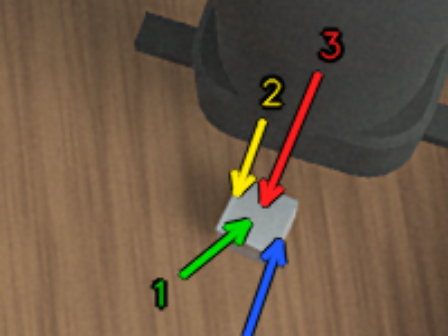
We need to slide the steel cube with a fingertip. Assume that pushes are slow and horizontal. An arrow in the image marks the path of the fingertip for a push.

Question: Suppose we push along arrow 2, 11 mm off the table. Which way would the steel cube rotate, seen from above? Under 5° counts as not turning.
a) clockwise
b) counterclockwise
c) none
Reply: b

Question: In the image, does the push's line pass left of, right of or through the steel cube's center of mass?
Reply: Left of it

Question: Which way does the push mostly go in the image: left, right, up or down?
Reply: down

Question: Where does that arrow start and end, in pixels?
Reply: From [262, 121] to [237, 192]
